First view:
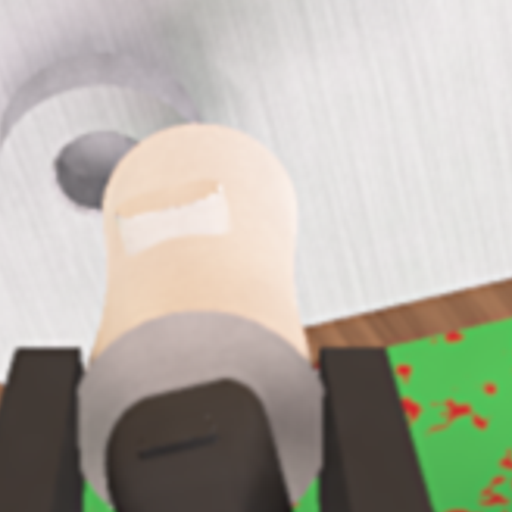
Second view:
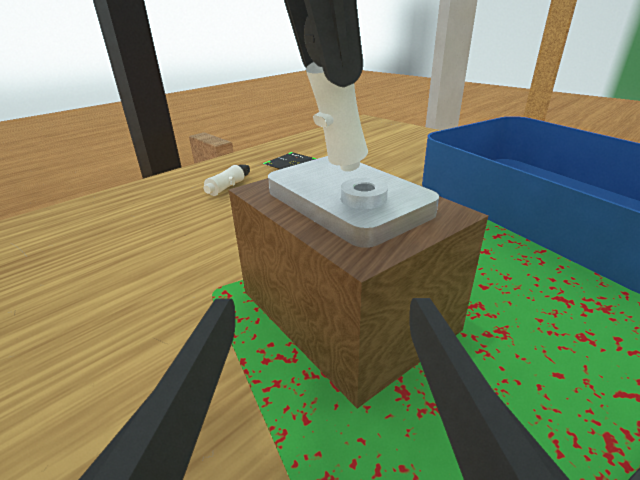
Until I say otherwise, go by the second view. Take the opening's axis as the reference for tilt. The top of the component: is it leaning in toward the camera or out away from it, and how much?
In toward the camera, 10 degrees
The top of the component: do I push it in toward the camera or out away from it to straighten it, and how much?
Out away from the camera, 10 degrees
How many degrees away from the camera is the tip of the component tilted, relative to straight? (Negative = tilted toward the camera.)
10°
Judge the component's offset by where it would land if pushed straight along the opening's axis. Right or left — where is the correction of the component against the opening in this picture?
Right
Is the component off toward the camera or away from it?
away
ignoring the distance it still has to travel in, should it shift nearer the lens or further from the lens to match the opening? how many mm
nearer the lens, 7.7 mm
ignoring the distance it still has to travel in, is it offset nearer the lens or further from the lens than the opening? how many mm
further from the lens, 7.7 mm
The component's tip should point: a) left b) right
a
